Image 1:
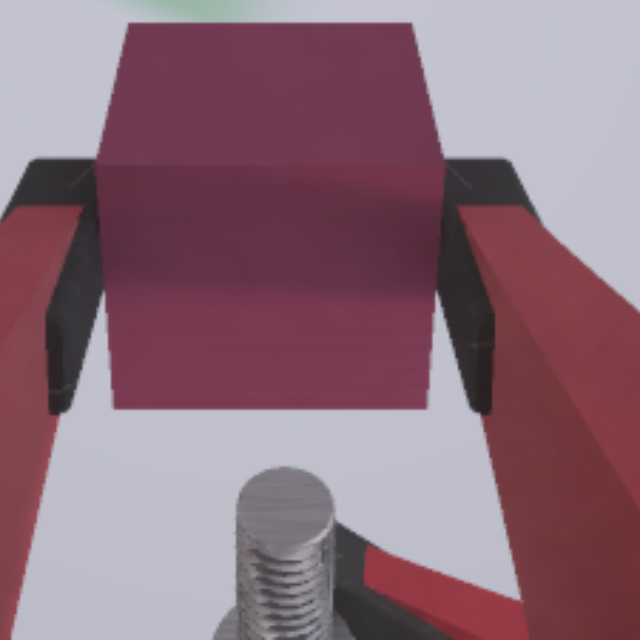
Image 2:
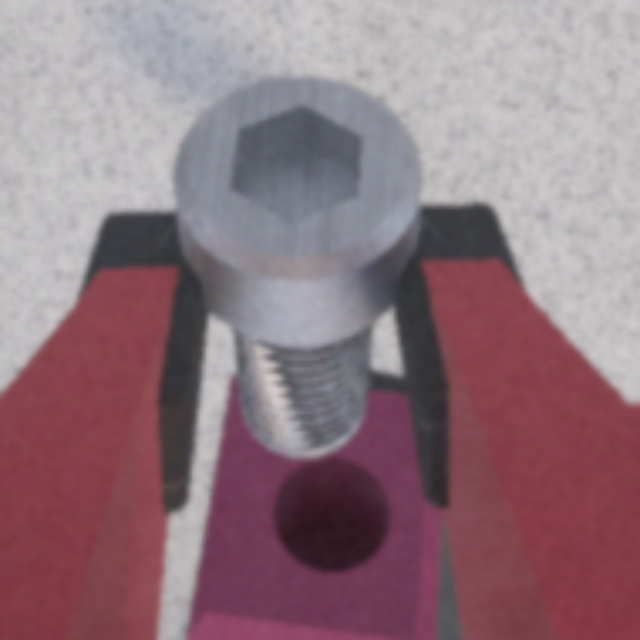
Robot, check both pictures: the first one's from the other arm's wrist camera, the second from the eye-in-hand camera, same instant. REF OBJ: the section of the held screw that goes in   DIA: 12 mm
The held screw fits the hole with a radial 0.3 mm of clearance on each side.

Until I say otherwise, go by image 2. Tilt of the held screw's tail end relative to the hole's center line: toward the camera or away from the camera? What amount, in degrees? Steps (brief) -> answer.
If it were straight, the held screw would be seen about 26° from end-on
It's seen about 27° from end-on
Its tail end leans 27 - 26 = 1° away from the camera, so its tip points toward the camera
So: away, 1 degree

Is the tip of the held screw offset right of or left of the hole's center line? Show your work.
Tip at (303, 399), hole at (331, 512)
Gap along the axis ≈ 27.9 mm
Pushed straight in, it lands at (304, 518)
Its miss has a component of 26.8 px left
Scale that way ≈ 9.3 px/mm
Offset = 26.8 / 9.3 = 2.9 mm
So: left
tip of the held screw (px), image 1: (286, 505)
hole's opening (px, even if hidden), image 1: (278, 336)
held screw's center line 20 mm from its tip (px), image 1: (283, 619)
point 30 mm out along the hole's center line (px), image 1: (277, 538)
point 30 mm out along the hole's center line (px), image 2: (334, 381)
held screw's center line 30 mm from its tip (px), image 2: (298, 217)
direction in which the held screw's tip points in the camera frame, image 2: [0.03, 0.69, 0.72]
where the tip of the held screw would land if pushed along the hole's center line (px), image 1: (287, 317)

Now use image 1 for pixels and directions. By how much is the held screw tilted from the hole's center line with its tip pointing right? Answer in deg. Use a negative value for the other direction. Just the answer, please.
0
